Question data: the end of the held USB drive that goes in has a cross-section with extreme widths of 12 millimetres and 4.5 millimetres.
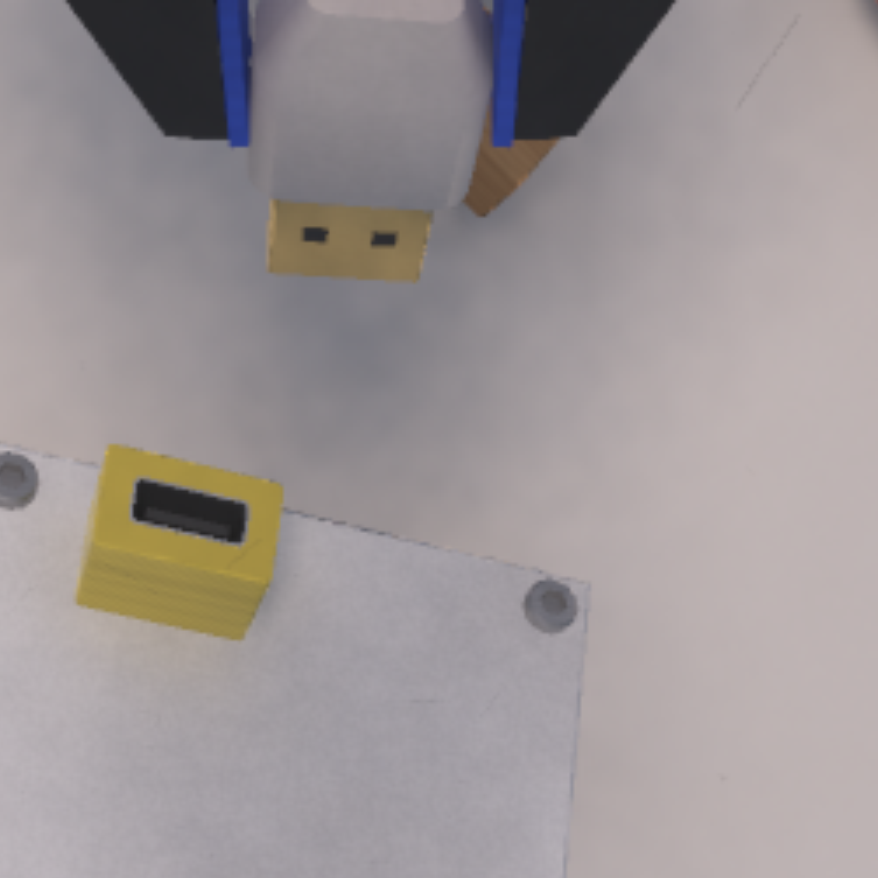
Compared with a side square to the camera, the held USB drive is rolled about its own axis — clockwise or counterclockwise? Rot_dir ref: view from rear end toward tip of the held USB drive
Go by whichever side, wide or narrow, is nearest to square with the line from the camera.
Counterclockwise
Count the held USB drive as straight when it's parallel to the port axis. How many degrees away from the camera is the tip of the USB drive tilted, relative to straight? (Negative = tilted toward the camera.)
5.3°
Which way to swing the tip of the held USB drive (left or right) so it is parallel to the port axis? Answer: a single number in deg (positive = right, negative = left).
-8.0
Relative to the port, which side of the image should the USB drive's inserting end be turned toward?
Left
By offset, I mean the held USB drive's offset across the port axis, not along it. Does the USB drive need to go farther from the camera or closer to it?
Farther from the camera, by 17 mm.
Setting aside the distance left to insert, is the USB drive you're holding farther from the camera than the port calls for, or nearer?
Nearer
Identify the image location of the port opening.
[190, 511]
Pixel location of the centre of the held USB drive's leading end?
[343, 254]
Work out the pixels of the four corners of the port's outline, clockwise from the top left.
[137, 478], [248, 504], [242, 544], [131, 519]
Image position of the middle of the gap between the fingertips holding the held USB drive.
[370, 96]
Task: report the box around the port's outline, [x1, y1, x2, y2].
[131, 478, 248, 544]
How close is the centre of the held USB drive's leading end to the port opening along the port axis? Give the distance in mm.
72 mm
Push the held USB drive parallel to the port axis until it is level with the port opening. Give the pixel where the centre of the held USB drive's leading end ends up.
[180, 651]
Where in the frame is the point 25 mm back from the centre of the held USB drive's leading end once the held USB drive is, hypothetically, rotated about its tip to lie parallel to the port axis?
[433, 33]
